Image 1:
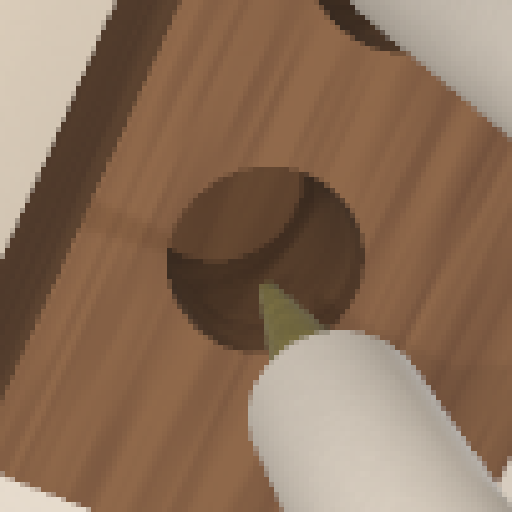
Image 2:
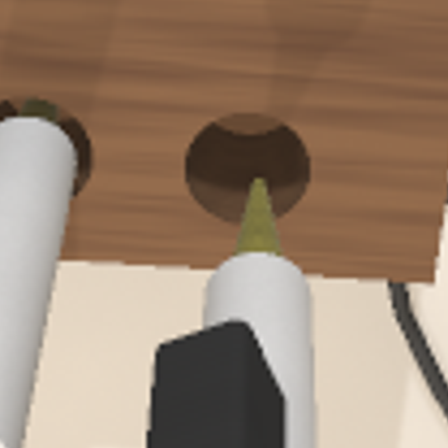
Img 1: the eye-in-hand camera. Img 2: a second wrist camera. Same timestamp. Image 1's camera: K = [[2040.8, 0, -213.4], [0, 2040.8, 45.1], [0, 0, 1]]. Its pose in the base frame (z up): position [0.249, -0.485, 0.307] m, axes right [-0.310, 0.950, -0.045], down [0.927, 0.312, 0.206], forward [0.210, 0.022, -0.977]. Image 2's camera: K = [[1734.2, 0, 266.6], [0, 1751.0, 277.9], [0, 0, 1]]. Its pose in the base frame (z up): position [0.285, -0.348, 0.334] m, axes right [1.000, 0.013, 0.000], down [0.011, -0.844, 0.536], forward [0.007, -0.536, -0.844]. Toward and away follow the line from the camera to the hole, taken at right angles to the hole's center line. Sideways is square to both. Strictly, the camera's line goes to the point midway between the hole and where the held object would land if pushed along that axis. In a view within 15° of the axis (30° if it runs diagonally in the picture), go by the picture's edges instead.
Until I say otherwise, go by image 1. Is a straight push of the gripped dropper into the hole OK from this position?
Yes. It's lined up and straight, so guide it straight in.
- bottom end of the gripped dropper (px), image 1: (267, 291)
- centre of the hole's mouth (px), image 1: (265, 261)
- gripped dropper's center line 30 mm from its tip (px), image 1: (363, 459)
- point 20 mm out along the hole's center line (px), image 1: (323, 358)
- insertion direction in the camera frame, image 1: [0.04, -0.21, 0.98]
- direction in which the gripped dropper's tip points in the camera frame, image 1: [0.05, -0.21, 0.98]
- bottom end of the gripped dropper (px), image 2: (258, 183)
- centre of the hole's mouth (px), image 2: (247, 169)
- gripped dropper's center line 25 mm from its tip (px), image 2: (257, 308)
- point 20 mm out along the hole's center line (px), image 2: (245, 264)
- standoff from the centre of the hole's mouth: 3 mm
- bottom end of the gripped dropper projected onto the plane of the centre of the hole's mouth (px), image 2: (258, 169)
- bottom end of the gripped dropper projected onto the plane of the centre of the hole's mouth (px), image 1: (259, 277)
